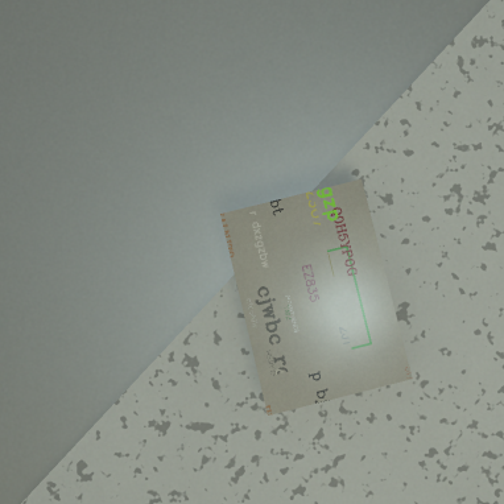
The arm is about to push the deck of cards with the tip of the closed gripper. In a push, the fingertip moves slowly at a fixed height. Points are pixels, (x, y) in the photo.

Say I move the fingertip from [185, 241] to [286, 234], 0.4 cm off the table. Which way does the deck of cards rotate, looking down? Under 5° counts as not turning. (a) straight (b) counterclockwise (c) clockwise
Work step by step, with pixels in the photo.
In the photo, it goes mostly right.
The center of mass is at [316, 296].
The push's line passes above the center of mass.
Pushing right, above the center of mass, turns it clockwise.
Answer: c
